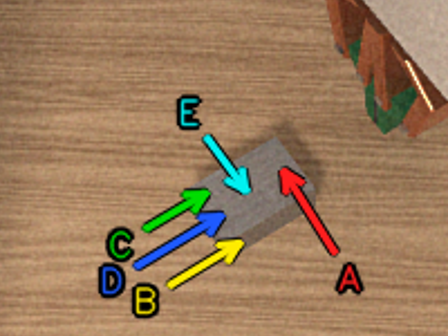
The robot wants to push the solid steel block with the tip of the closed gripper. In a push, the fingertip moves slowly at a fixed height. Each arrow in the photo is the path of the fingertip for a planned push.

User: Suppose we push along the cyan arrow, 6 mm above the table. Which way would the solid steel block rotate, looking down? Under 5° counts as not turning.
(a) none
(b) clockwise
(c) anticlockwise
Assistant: a
